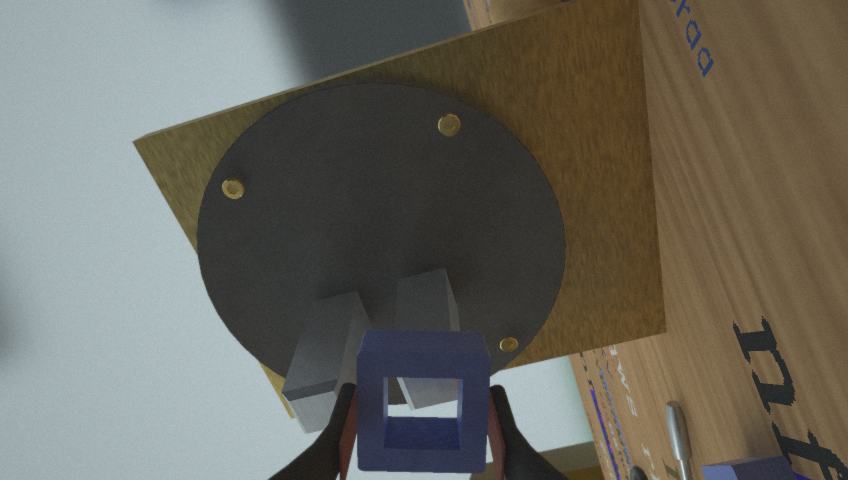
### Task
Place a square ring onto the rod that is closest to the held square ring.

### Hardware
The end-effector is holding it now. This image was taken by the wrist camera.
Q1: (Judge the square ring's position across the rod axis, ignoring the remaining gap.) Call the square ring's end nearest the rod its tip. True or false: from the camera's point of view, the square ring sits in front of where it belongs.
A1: True

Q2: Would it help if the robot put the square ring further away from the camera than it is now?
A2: Yes

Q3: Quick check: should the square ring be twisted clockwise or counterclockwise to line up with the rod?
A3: counterclockwise

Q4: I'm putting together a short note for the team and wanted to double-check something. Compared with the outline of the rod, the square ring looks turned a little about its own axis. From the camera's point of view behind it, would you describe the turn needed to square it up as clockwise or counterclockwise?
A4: Counterclockwise

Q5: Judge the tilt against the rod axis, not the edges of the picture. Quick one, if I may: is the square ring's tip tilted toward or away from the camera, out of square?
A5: Away

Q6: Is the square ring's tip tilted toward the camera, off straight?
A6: No.

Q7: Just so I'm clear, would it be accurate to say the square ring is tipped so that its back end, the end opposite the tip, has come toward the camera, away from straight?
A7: Yes

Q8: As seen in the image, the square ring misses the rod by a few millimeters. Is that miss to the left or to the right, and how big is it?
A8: To the left, 2 mm

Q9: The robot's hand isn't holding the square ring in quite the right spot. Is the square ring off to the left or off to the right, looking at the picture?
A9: It's off to the left.

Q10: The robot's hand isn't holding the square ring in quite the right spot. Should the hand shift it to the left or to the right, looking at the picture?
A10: It should shift it to the right.
